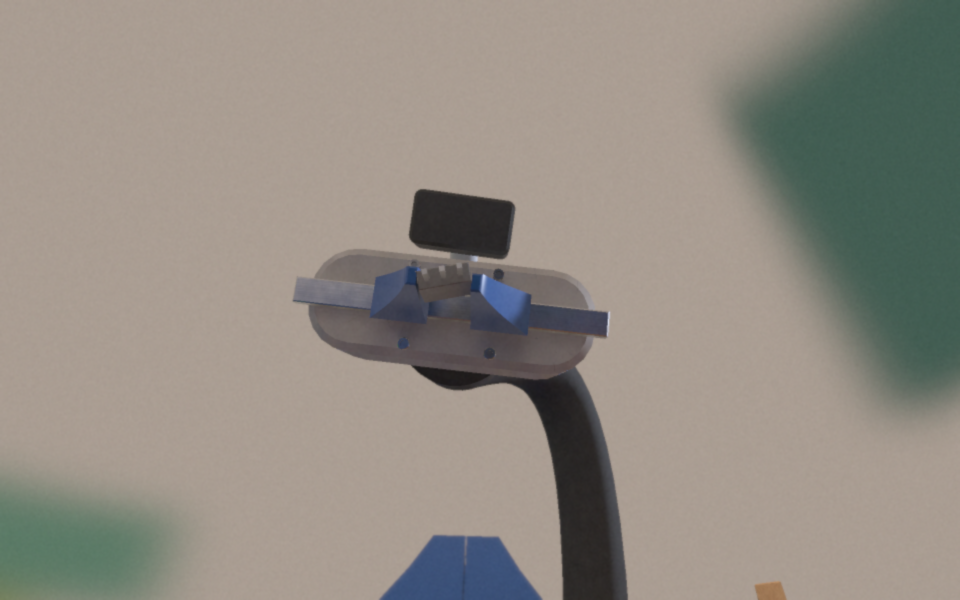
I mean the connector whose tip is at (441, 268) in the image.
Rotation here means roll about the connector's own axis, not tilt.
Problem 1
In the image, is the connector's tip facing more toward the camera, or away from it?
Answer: toward
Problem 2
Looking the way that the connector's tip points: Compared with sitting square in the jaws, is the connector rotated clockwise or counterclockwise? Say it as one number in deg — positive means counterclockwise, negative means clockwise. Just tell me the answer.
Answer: -17
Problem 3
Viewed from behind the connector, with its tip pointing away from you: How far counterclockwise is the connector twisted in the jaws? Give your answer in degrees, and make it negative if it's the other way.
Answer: -17
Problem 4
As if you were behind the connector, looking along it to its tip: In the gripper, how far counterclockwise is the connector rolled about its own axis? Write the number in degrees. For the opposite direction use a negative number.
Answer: -17
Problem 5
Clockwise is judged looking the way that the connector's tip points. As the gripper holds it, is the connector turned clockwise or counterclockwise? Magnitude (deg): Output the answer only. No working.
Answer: clockwise, 17°
